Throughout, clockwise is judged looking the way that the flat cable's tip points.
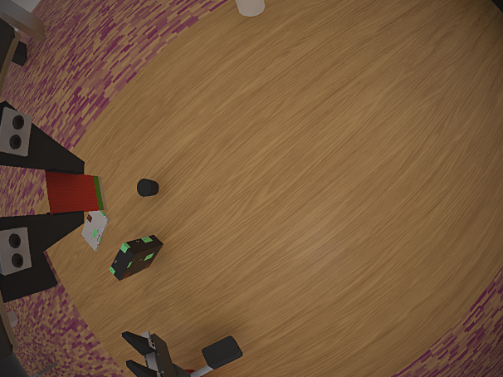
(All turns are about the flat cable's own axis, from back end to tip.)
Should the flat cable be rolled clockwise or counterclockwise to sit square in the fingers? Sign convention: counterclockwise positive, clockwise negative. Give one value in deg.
-14
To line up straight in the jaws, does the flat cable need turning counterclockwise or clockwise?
Clockwise
